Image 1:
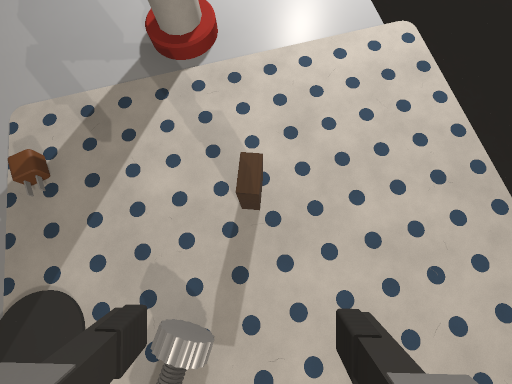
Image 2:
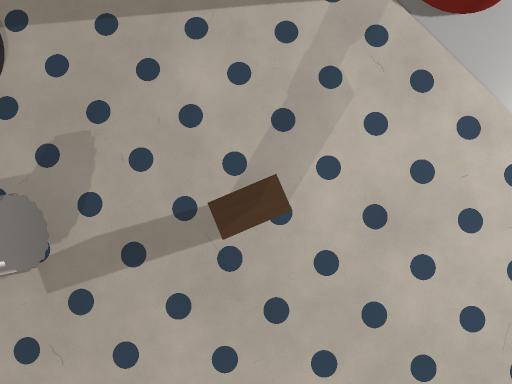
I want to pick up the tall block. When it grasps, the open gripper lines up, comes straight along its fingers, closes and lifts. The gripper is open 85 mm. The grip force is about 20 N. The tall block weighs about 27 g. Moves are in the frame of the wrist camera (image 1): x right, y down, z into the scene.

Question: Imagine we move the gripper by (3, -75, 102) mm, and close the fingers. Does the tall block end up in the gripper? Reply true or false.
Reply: true

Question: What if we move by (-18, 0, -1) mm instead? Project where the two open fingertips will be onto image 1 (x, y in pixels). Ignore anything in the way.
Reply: (106, 327) and (296, 331)

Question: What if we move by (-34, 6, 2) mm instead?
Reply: (76, 335) and (260, 339)
